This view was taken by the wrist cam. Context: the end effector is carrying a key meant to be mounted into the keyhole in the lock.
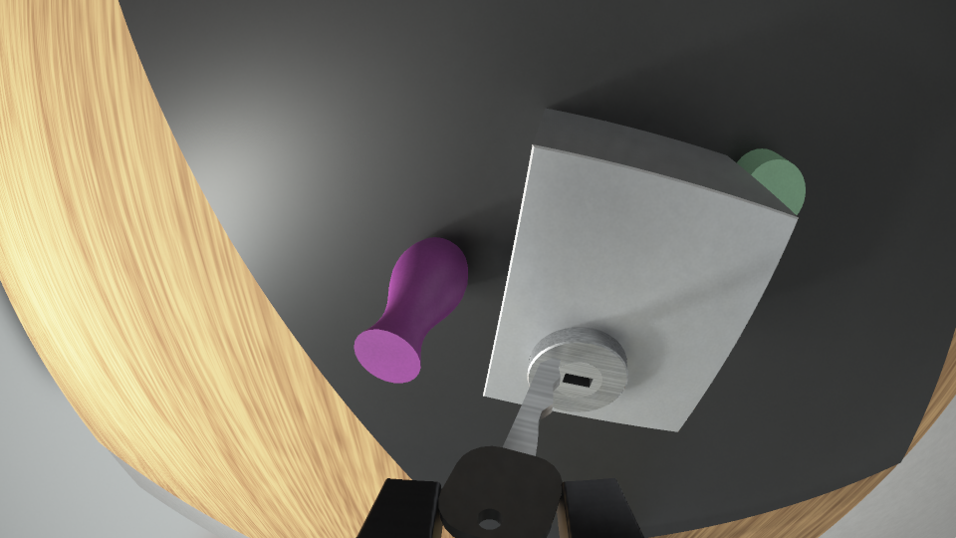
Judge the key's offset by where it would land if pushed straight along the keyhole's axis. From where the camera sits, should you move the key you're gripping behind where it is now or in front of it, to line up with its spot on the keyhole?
Behind
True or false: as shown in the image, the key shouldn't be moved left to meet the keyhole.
True
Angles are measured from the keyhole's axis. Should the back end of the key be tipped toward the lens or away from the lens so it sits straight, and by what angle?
Away from the lens, 5°
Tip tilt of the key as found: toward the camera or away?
As found, the tip is tilted 5° away from the camera.
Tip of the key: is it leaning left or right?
Right.
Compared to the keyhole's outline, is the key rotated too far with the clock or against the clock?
against
